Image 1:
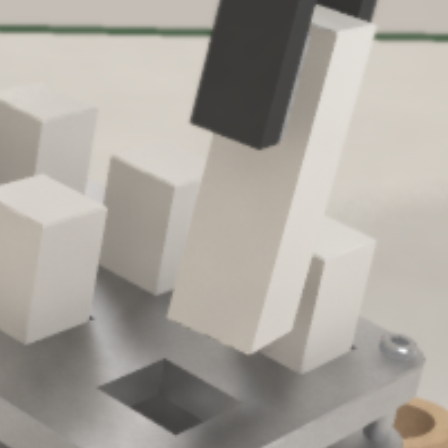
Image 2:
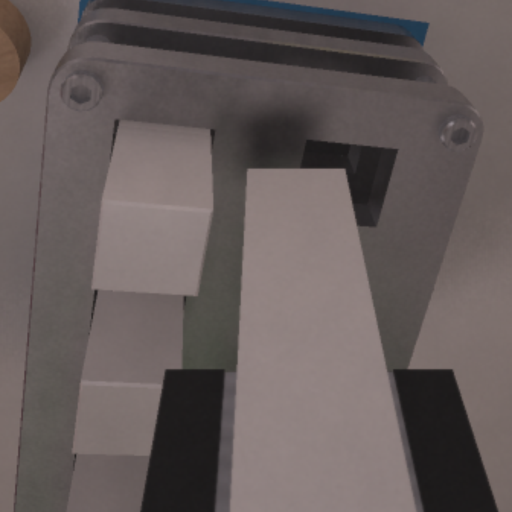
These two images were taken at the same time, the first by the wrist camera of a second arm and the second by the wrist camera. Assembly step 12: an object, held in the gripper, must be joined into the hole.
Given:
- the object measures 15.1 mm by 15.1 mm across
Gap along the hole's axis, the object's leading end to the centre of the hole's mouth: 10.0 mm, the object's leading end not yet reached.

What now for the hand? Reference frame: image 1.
Swing the object's tail end 3° left and 5° toward the camera, pivoting on its tip. Twist it 10° clockwise, as seen from its tail end. Shift the object 7 mm left and 8 mm toward the camera. Then push it straight in.

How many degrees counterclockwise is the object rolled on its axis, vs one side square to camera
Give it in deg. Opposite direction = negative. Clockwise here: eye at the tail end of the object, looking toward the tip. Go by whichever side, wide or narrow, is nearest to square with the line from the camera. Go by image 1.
-22

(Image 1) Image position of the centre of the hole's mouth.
(170, 395)

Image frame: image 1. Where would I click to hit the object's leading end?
(229, 326)

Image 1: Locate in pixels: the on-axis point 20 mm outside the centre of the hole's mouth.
(191, 282)

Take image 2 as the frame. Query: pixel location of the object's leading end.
(295, 208)

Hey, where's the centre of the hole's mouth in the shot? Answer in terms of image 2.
(342, 184)

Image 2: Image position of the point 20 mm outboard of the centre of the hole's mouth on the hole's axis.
(371, 264)

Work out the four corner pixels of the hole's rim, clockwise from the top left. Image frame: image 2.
(306, 139), (398, 149), (376, 227), (288, 219)

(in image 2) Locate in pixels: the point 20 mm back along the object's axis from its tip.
(301, 302)

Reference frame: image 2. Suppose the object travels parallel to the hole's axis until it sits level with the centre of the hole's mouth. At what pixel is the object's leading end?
(287, 172)

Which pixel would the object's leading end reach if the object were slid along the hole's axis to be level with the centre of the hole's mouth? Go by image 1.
(218, 380)

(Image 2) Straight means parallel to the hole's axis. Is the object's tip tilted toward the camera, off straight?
No.

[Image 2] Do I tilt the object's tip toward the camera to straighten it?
Yes.

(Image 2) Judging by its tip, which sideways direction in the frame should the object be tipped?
Left
